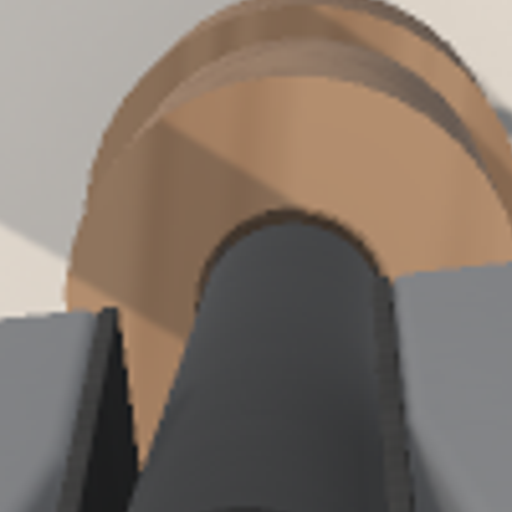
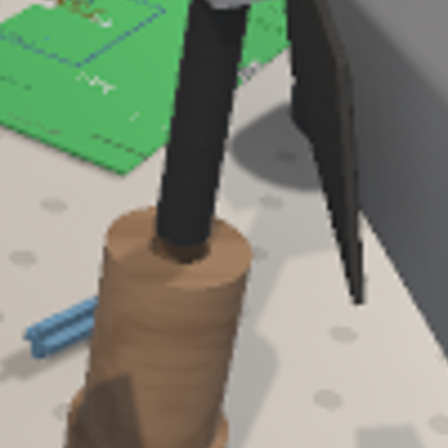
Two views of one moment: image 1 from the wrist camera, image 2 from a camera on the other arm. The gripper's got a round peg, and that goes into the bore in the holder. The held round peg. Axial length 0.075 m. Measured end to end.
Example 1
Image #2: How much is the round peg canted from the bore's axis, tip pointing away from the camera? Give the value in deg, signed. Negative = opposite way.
0
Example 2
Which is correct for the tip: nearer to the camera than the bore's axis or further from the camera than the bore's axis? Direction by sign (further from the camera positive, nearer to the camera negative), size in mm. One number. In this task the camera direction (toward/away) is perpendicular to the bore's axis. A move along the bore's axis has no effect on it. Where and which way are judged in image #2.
0.1
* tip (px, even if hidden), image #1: (292, 310)
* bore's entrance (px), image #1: (294, 305)
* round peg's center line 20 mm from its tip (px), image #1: (284, 371)
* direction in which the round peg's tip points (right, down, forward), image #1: [0.01, -0.13, 0.99]
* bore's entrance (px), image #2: (179, 245)
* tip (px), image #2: (181, 235)
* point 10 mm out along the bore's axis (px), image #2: (188, 192)
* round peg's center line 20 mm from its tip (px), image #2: (199, 125)
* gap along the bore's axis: 2.0 mm
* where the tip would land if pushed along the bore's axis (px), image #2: (179, 245)
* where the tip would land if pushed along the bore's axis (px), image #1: (293, 304)
